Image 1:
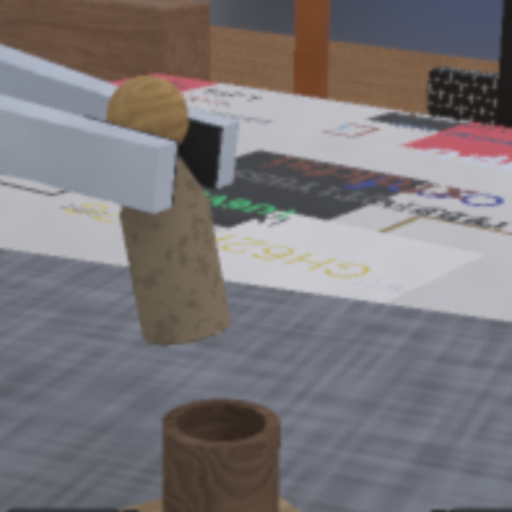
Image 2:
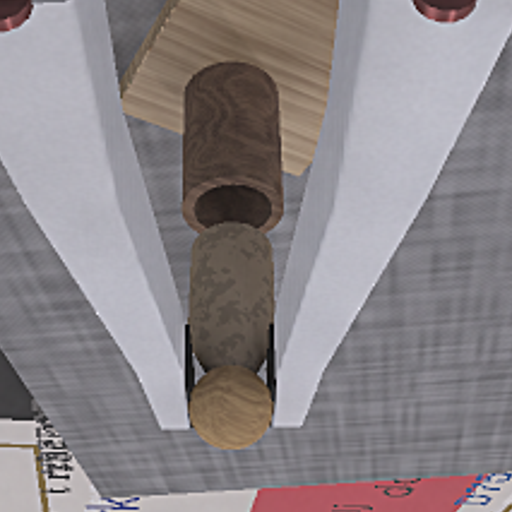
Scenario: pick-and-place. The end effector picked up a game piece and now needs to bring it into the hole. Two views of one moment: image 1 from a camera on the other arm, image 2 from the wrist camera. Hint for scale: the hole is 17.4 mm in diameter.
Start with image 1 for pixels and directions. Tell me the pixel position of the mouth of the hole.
[221, 422]

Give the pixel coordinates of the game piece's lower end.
[187, 331]

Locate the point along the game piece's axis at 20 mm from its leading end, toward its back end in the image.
[168, 229]

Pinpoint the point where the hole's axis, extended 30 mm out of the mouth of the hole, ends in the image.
[221, 272]

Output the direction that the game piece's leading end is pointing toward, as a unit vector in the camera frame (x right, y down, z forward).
[0.16, 0.96, 0.22]

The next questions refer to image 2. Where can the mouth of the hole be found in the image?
[232, 210]

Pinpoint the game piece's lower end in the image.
[232, 252]

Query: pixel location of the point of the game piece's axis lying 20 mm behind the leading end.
[231, 322]

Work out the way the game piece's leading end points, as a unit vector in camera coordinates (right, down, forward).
[0.01, -0.76, 0.65]

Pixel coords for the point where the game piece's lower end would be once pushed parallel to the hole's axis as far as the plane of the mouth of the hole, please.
[231, 188]

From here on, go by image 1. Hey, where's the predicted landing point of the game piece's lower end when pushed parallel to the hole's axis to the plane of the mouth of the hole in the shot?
[187, 414]

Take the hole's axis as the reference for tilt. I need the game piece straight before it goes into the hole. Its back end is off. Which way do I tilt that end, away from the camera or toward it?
Toward the camera.

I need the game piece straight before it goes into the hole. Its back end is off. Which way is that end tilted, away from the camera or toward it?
Away from the camera.

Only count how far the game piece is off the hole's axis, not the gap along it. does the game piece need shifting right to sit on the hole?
yes

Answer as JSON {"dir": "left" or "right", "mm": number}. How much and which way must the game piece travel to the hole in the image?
{"dir": "right", "mm": 6.4}

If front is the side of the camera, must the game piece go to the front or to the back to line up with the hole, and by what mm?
To the front, 3.7 mm.

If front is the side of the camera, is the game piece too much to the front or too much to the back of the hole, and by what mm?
Too much to the back, 3.7 mm.

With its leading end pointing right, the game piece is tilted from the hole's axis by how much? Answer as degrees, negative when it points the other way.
+10.0

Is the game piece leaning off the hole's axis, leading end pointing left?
No
